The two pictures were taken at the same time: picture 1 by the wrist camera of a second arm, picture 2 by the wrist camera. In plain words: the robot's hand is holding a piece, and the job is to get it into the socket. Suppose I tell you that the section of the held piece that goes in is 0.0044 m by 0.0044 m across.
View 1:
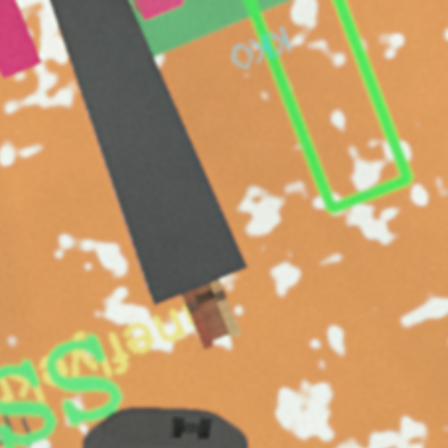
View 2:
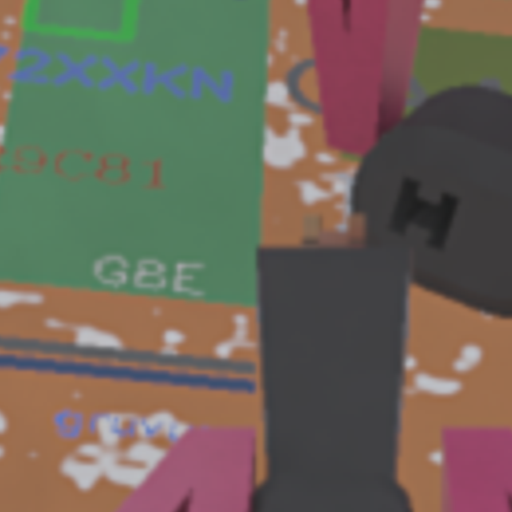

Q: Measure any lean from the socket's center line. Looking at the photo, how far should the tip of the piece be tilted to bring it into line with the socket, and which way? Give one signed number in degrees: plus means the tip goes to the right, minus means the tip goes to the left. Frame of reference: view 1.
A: -18°
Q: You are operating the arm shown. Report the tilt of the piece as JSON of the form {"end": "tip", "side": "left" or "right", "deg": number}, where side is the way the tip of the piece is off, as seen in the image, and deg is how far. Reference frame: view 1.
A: {"end": "tip", "side": "right", "deg": 18}
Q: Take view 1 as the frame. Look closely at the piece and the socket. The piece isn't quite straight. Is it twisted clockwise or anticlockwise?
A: anticlockwise
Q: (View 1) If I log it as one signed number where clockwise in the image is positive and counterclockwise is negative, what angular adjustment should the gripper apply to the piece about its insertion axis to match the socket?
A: 17°
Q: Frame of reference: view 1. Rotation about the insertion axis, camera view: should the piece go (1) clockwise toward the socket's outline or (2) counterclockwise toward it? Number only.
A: 1
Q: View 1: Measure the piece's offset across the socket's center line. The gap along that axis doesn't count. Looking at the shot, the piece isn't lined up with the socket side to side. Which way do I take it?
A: Left
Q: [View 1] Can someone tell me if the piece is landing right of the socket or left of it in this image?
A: It's landing right of it.
